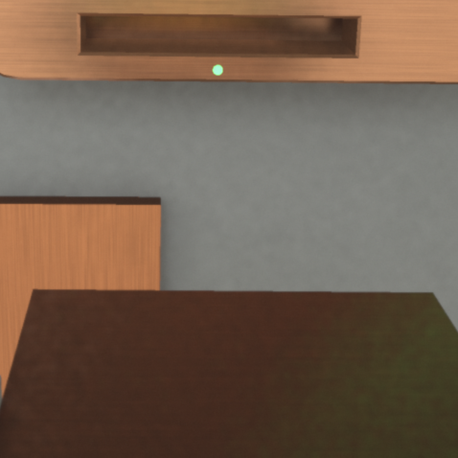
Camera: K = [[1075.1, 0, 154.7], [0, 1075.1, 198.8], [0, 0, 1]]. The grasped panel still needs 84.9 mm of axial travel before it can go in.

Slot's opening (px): (218, 35)
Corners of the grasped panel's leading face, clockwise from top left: (33, 288), (432, 291), (428, 334), (34, 330)
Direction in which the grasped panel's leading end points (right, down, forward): [0.00, -0.30, 0.95]
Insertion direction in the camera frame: [0.00, -0.30, 0.95]
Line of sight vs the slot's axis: 10°
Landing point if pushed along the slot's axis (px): (206, 157)
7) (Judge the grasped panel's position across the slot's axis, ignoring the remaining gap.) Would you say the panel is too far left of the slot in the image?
Yes
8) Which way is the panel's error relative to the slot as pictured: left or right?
Left
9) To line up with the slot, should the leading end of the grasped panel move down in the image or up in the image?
Up
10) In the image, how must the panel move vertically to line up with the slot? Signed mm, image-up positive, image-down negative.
+27.2 mm
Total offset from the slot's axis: 27.3 mm
